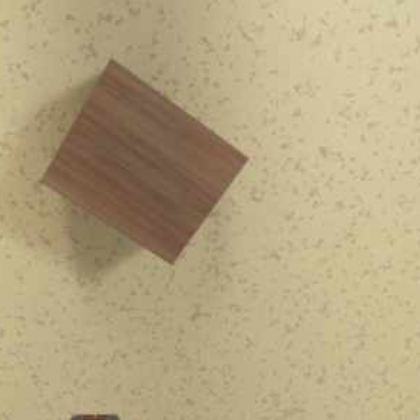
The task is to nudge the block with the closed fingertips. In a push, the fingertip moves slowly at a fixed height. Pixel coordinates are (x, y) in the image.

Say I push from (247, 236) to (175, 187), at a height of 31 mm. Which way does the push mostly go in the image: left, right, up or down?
left

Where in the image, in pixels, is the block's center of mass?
(143, 161)

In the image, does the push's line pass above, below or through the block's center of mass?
Through it

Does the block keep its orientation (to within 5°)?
Yes.
